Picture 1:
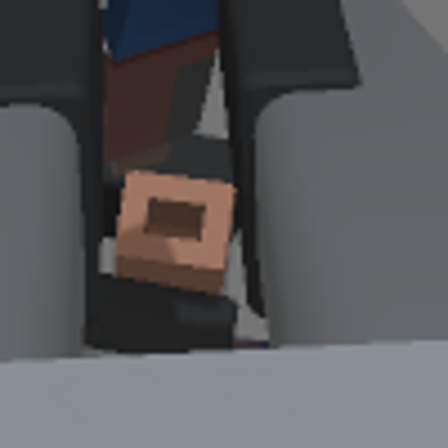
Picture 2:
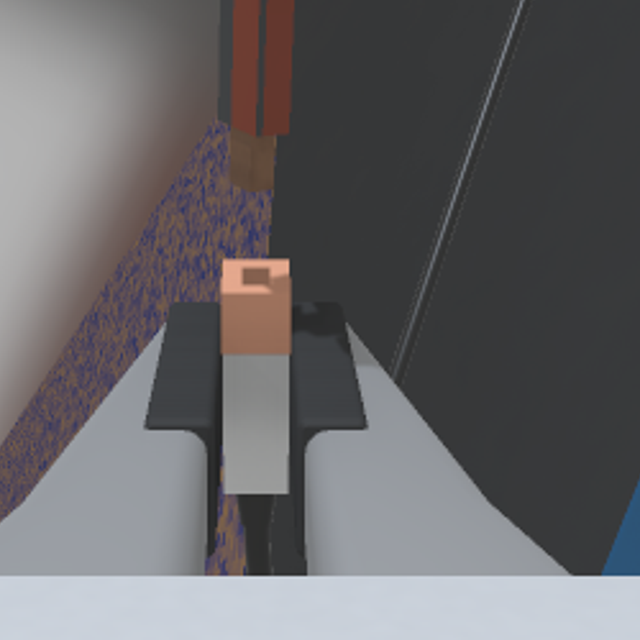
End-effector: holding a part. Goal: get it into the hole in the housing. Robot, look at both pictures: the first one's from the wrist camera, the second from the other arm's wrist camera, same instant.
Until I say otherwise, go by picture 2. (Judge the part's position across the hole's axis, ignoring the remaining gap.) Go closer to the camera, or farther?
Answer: Farther.
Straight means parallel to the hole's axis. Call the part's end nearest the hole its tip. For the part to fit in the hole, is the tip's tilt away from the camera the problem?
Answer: No
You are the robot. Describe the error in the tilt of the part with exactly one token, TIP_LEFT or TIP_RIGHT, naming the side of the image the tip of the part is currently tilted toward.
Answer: TIP_LEFT
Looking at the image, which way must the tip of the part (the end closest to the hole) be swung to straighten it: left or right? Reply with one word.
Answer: right
